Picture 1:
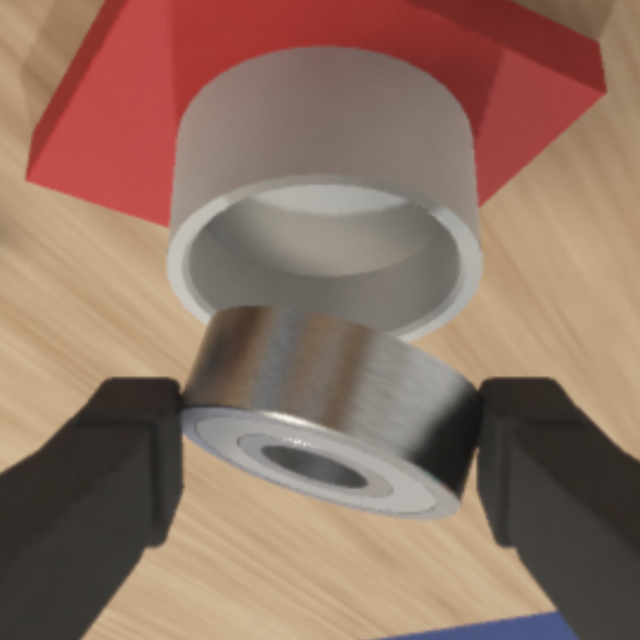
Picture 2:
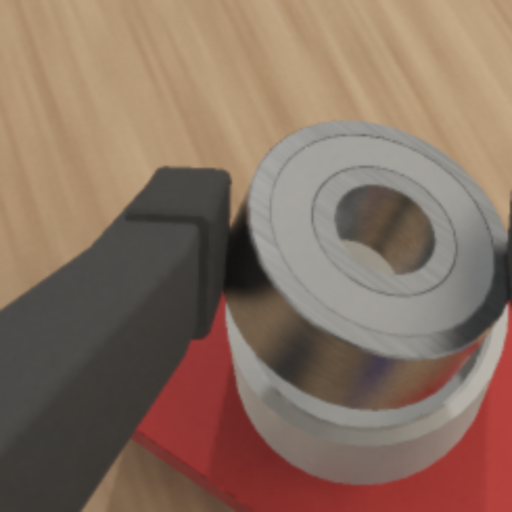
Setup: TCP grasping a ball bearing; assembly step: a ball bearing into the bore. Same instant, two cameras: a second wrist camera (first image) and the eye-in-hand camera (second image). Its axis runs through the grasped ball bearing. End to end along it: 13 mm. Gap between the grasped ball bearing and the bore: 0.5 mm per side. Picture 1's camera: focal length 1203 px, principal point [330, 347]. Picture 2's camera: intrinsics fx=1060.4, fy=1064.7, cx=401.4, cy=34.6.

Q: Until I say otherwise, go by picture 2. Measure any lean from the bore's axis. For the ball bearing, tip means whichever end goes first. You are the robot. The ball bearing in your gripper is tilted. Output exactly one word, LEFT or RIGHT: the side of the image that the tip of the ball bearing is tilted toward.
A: LEFT

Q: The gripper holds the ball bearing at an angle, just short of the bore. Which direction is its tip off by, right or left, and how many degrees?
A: Left, 17 degrees

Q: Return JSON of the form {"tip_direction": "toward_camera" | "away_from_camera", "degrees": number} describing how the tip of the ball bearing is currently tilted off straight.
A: {"tip_direction": "toward_camera", "degrees": 13}

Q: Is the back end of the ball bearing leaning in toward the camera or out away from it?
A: away

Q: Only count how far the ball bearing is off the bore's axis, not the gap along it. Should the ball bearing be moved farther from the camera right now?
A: Yes
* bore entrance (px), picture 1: [324, 275]
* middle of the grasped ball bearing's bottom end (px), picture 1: [345, 372]
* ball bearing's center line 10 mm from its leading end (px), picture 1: [322, 443]
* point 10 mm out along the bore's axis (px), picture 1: [324, 334]
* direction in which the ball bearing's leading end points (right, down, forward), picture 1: [0.30, -0.90, 0.32]
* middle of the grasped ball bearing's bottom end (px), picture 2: [352, 283]
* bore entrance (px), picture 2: [368, 300]
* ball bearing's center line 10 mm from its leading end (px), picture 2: [377, 242]
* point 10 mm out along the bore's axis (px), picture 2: [370, 274]
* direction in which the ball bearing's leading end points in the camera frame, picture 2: [-0.36, 0.69, 0.62]
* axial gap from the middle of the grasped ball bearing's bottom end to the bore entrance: 19.3 mm
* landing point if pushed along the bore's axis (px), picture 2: [348, 333]
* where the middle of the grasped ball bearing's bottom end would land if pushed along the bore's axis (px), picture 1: [344, 252]

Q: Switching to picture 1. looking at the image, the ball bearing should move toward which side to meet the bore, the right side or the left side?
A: the left side

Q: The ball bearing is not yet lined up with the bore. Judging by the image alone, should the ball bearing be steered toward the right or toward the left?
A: Toward the left
